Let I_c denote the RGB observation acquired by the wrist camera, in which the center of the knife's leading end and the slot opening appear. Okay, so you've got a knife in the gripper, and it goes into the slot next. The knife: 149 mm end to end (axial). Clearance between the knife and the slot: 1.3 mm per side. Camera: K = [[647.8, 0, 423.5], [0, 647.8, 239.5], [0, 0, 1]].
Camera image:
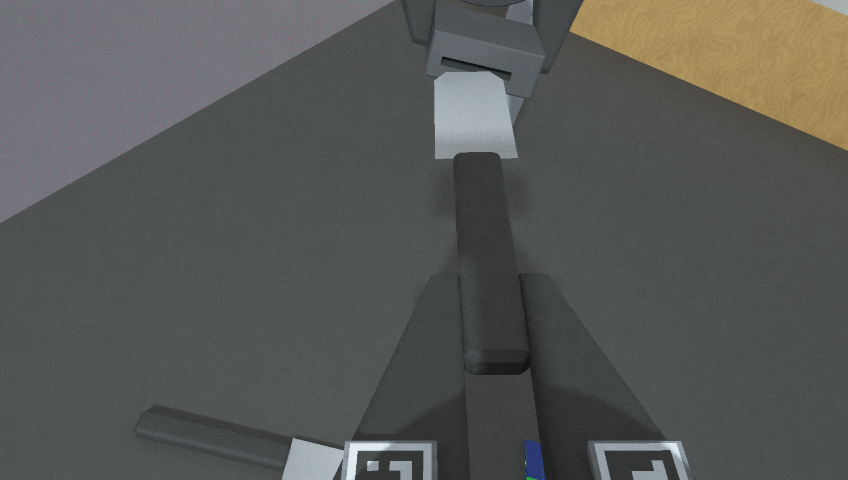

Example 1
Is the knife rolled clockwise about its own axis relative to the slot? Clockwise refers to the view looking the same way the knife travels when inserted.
no
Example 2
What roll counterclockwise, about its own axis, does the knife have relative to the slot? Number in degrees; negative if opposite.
13.7
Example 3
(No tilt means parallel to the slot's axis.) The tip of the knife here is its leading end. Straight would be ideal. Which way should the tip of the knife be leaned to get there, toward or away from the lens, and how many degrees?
Away from the lens, 4.7°
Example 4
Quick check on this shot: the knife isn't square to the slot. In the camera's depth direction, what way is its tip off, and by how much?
Toward the camera, 4.7°
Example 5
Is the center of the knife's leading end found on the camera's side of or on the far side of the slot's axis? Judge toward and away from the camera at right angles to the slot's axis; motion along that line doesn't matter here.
camera's side
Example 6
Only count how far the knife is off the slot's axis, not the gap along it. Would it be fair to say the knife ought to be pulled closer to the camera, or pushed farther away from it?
pushed
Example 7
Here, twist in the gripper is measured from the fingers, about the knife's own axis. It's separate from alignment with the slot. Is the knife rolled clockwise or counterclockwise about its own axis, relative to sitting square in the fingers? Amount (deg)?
0.0°
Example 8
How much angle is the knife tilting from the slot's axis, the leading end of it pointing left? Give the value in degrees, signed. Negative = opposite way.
0.4
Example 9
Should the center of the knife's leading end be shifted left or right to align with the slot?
right
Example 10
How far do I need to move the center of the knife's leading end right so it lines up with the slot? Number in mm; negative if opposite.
3.6
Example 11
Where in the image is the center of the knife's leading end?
(467, 72)
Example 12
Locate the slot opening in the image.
(476, 68)
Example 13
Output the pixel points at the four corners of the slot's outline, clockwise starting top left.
(442, 56), (512, 72), (509, 81), (440, 64)
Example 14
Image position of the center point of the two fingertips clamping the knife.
(488, 277)
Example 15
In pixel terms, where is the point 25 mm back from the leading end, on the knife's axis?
(470, 102)
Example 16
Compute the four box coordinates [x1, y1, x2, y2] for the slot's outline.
[440, 56, 512, 81]
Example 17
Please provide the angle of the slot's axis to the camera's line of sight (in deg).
21.0
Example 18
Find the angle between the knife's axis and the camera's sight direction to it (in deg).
25.9
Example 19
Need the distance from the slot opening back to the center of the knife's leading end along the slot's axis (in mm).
6.1
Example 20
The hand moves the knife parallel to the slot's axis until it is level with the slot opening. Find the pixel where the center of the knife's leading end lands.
(467, 67)
